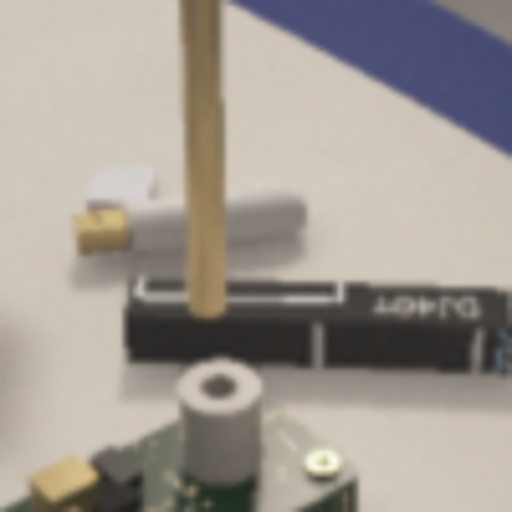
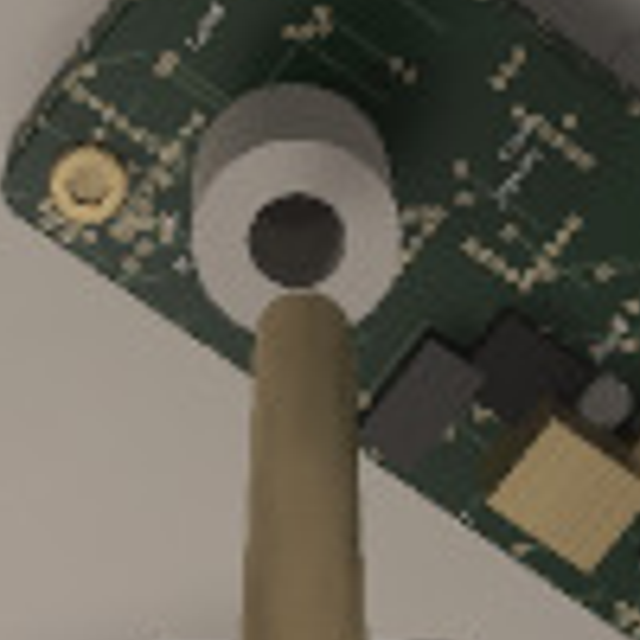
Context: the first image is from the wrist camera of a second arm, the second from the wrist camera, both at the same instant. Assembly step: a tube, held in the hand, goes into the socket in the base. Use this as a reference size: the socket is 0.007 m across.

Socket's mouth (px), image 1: (219, 386)
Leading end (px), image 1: (207, 306)
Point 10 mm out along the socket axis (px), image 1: (217, 340)
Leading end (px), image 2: (303, 336)
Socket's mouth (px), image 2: (297, 241)
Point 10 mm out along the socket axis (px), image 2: (301, 283)
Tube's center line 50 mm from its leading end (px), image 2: (303, 621)
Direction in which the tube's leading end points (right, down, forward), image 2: [-0.02, -0.30, 0.95]
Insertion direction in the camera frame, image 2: [-0.05, -0.32, 0.95]
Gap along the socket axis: 16.8 mm
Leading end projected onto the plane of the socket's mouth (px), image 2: (296, 262)
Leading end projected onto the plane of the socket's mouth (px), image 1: (210, 385)
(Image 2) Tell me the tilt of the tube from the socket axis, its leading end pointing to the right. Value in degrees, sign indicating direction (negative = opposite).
+2
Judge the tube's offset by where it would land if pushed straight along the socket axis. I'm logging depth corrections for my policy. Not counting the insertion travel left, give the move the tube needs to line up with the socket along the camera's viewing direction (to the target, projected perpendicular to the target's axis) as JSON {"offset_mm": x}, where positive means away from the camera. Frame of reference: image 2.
{"offset_mm": -1.6}
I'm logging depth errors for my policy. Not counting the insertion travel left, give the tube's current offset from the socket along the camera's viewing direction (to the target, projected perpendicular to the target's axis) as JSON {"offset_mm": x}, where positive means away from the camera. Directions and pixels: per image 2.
{"offset_mm": 1.6}
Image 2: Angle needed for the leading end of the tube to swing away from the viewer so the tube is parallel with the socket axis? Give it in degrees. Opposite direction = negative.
-1
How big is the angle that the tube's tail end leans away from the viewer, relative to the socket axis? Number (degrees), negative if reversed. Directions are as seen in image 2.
-1
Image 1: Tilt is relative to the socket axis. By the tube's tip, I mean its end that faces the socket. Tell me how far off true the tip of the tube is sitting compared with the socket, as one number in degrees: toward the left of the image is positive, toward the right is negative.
2°
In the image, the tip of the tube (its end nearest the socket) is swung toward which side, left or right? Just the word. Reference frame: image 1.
left
